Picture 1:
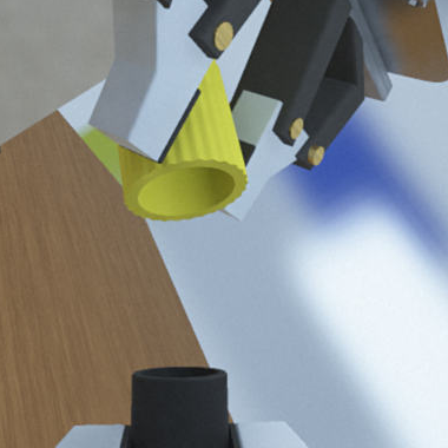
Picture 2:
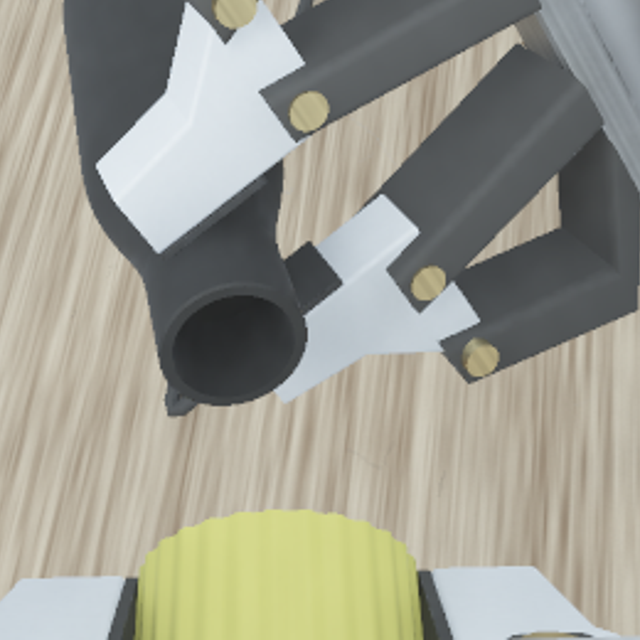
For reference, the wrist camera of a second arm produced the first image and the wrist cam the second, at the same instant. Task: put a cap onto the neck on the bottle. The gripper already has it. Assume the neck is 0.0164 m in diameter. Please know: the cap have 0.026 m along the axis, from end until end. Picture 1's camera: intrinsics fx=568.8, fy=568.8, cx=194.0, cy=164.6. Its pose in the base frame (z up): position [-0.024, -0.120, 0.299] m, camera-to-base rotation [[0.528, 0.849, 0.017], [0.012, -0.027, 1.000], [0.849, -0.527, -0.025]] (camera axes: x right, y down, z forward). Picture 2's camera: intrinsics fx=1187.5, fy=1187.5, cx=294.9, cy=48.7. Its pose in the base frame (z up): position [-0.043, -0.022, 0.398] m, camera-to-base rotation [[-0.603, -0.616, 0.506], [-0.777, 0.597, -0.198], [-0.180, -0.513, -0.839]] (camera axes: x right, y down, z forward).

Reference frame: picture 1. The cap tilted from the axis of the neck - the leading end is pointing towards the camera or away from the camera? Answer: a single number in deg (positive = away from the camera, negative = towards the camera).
-18

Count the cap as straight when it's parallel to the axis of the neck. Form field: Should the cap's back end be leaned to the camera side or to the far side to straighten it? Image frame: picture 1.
The back end should be leaned 18° to the camera side.

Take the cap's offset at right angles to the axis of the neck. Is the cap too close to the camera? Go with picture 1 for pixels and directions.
No.

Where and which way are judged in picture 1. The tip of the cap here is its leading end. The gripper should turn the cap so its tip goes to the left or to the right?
So the tip goes to the left.

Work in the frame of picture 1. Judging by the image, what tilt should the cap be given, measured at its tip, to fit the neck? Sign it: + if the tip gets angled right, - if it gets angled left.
-9°
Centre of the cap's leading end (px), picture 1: [186, 192]
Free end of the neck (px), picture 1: [179, 372]
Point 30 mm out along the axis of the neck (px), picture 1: [178, 198]
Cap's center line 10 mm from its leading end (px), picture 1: [178, 148]
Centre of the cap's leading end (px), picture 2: [278, 577]
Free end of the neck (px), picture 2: [234, 347]
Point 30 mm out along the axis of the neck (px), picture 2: [295, 567]
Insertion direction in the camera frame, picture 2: [-0.22, -0.40, 0.89]
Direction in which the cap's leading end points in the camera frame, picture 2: [-0.03, -0.66, 0.75]
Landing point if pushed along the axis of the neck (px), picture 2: [217, 344]
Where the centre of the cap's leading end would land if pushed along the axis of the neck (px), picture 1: [188, 371]

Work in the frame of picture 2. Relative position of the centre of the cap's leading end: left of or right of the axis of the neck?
Left

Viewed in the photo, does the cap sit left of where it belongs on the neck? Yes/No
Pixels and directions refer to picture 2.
Yes
